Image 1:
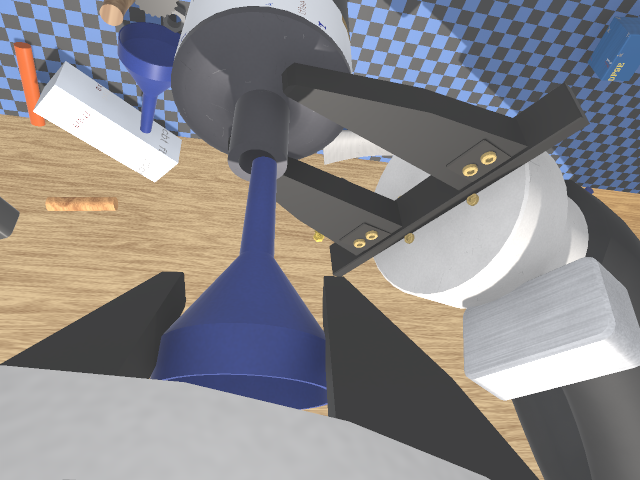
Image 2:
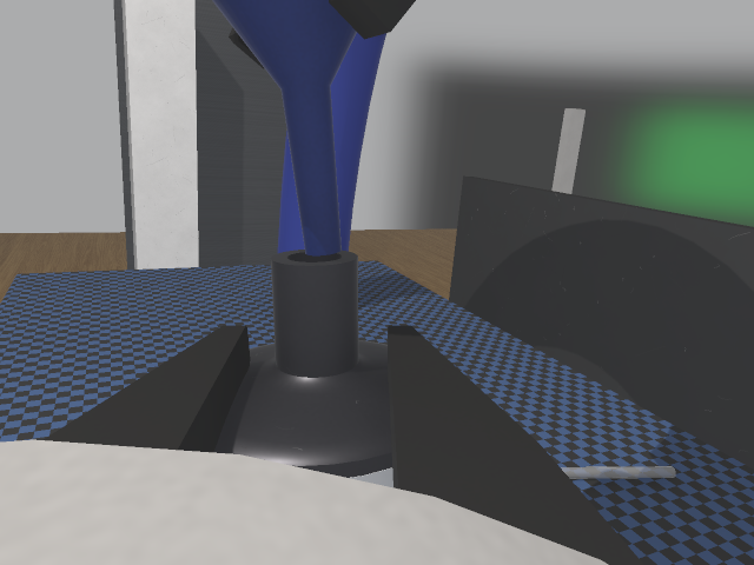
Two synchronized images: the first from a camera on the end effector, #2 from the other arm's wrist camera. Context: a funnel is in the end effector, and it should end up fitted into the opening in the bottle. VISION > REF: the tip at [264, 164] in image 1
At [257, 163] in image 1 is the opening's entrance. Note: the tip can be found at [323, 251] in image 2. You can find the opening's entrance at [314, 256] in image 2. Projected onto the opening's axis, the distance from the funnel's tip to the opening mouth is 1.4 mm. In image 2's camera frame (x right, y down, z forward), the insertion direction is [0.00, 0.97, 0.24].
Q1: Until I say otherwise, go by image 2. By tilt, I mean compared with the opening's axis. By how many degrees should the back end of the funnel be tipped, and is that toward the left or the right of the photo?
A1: 5°, toward the right.
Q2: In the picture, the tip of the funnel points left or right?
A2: right
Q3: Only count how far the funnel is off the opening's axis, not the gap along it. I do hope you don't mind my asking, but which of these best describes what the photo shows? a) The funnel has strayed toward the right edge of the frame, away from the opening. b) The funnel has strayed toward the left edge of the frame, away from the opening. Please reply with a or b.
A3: a
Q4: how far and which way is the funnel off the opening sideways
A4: 1.8 mm right
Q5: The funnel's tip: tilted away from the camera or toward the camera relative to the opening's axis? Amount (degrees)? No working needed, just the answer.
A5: away, 2°
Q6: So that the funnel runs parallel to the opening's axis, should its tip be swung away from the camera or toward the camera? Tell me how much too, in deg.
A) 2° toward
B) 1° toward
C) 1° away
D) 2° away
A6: A
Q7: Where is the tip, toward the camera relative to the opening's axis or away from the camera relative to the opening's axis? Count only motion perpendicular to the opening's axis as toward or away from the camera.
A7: toward
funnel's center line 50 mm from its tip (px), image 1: [250, 325]
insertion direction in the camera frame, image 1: [0.00, -0.82, 0.57]
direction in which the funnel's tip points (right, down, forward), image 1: [0.01, -0.87, 0.49]
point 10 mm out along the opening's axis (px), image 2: [313, 208]
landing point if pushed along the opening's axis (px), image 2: [323, 257]
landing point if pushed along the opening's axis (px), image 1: [265, 161]
